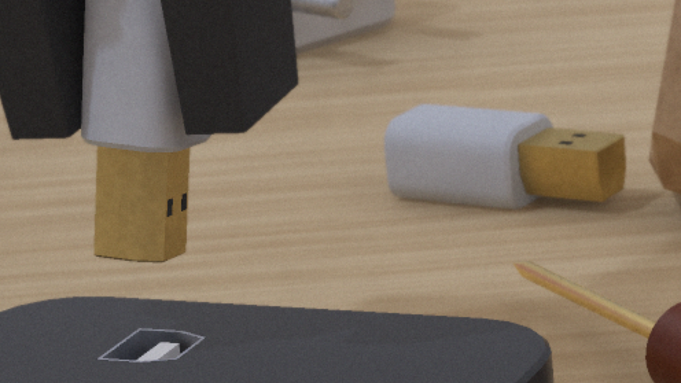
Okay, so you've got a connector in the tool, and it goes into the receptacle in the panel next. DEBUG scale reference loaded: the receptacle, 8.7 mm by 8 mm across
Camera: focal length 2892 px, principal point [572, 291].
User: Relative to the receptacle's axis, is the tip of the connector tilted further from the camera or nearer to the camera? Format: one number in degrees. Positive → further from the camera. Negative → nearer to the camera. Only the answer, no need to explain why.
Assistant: -5.2

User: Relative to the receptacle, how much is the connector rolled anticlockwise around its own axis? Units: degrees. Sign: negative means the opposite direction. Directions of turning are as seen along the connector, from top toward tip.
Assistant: 3.4

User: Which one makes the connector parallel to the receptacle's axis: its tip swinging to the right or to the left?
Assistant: right

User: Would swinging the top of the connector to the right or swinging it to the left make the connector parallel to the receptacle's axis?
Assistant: left

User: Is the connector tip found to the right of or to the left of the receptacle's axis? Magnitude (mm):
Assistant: 0 mm
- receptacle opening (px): [154, 346]
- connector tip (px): [142, 254]
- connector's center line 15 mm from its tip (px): [147, 112]
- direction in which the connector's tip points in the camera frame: [-0.07, 0.97, 0.22]
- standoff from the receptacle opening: 10 mm
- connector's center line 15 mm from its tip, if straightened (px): [125, 115]
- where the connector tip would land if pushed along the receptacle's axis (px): [154, 346]
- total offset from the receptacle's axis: 0 mm
